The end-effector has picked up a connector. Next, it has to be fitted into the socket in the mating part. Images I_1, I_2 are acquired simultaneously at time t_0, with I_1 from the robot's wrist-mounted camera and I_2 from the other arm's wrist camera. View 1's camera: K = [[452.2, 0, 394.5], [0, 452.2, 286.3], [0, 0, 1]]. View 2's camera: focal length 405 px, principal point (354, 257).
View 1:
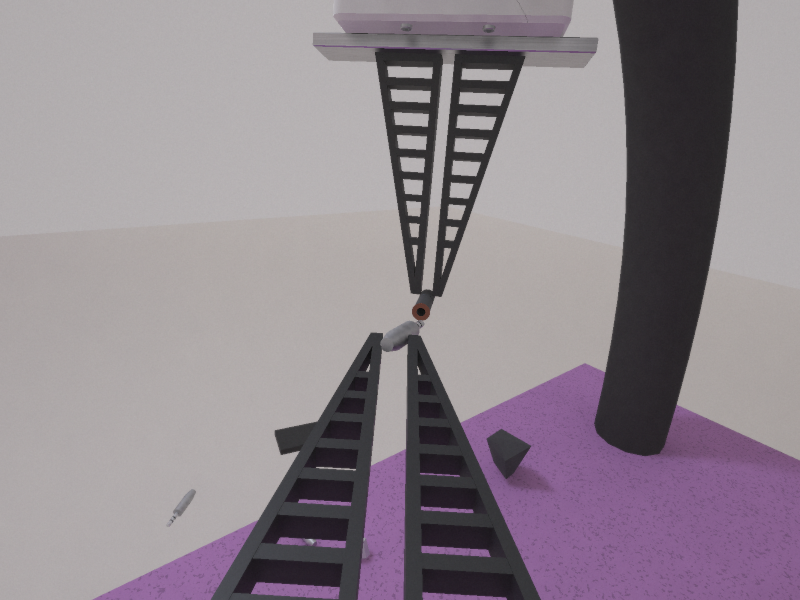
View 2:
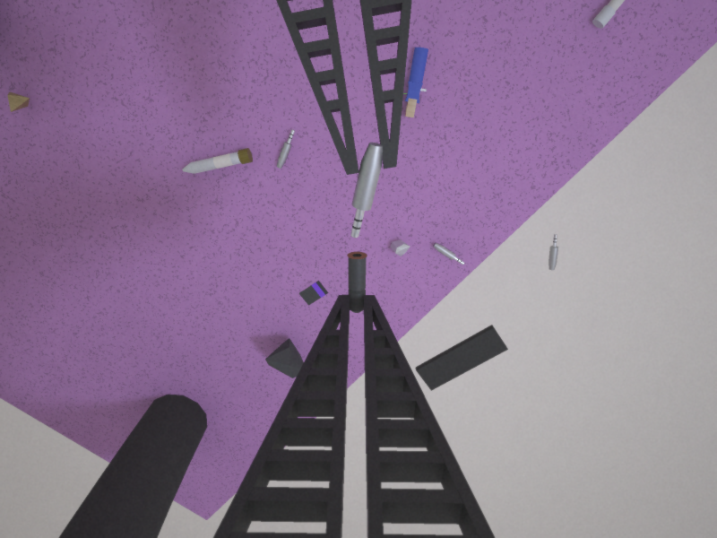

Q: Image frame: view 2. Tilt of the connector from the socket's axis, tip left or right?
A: left
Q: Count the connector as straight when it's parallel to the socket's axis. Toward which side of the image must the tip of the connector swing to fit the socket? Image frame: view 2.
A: Right
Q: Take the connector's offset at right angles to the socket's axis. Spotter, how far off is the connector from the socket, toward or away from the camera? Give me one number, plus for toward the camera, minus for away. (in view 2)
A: -3 mm
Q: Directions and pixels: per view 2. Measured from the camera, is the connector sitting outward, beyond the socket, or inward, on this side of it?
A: Outward
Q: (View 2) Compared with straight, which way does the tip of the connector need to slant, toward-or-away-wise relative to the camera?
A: Toward the camera
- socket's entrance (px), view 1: (420, 312)
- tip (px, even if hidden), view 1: (421, 323)
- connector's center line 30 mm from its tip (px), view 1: (396, 339)
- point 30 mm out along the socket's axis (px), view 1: (410, 336)
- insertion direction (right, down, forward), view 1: [0.19, -0.27, 0.94]
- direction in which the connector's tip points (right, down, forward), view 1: [0.37, -0.13, 0.92]
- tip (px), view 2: (354, 236)
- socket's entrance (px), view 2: (357, 255)
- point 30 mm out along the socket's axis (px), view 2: (357, 184)
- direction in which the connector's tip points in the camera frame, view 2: [-0.20, 0.85, 0.48]
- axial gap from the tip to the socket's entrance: 7 mm
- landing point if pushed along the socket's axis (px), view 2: (354, 252)
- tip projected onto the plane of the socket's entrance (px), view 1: (423, 317)
